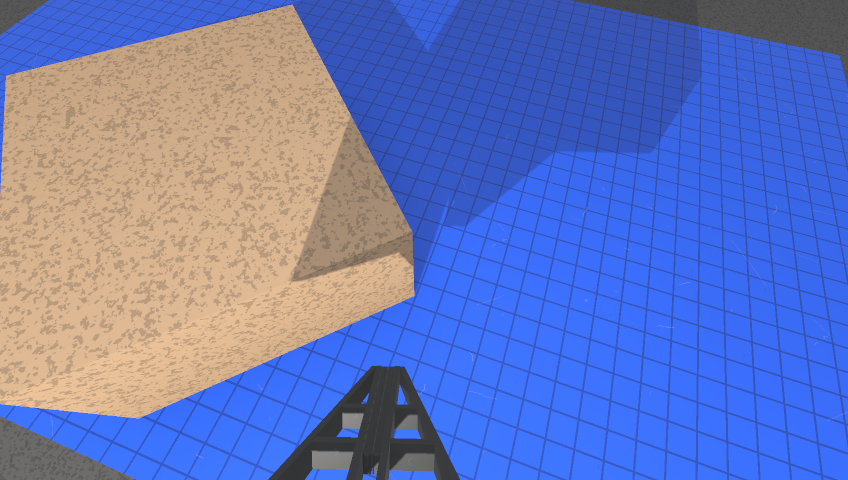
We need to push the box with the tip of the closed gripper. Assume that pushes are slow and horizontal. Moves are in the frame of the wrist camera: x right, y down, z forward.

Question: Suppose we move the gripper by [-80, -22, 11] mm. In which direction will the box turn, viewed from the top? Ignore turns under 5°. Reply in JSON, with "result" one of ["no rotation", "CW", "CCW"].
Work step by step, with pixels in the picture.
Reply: The push goes from [388, 373] to [151, 296].
In the picture, it goes mostly left.
The center of mass is at [222, 192]. Projected to the push's height, it's at [200, 164].
The push's line passes below the center of mass.
Pushing left, below the center of mass, turns it clockwise.
Answer: {"result": "CW"}

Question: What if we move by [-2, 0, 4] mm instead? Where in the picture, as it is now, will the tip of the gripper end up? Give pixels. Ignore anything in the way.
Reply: [383, 368]

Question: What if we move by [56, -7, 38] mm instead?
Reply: [533, 324]

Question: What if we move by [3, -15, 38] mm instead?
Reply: [403, 305]

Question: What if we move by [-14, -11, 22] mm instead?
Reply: [354, 322]

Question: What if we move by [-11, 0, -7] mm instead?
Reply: [346, 382]

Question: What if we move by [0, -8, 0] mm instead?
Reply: [388, 349]

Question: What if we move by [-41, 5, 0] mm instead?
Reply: [254, 388]
